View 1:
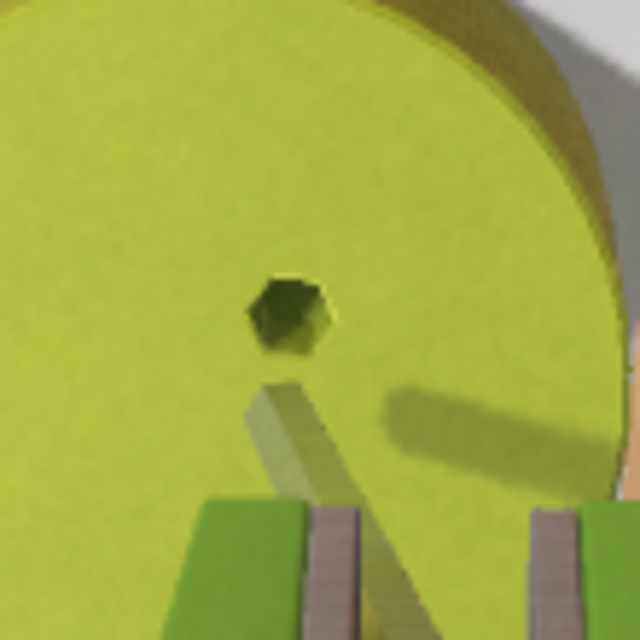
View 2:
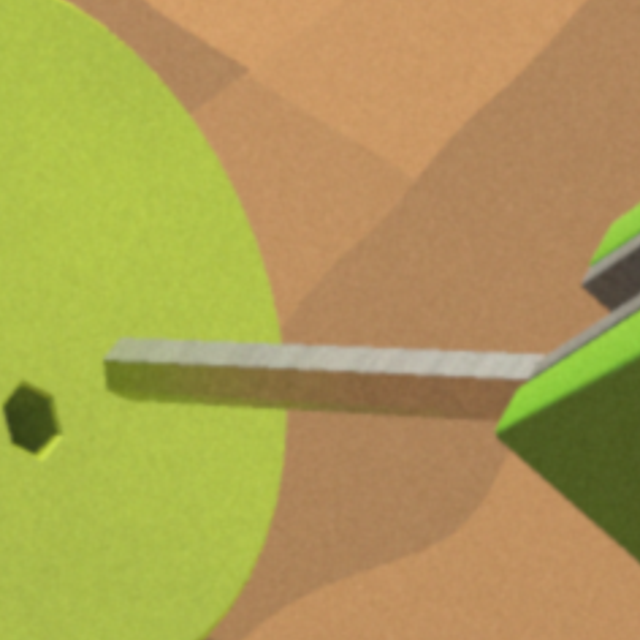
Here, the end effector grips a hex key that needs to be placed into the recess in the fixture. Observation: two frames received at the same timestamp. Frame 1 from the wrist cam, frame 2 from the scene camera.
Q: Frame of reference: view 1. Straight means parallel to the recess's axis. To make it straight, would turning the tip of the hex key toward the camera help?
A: Yes
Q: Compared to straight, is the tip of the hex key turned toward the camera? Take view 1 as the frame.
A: No
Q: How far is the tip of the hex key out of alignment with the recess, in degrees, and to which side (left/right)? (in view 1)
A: 8.3 degrees, left
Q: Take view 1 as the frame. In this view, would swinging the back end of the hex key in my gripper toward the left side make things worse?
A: No
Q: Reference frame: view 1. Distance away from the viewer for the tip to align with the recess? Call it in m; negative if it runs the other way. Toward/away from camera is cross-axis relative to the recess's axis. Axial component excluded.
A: -0.0014
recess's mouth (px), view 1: x=291, y=317
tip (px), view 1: x=280, y=415
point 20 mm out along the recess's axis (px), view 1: x=264, y=486
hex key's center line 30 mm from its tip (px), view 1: x=362, y=581
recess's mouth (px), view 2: x=32, y=420
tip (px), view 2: x=121, y=369
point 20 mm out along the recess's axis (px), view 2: x=262, y=342
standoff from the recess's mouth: 0.0093 m
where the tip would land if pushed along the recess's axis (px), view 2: x=19, y=404
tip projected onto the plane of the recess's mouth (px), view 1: x=291, y=342
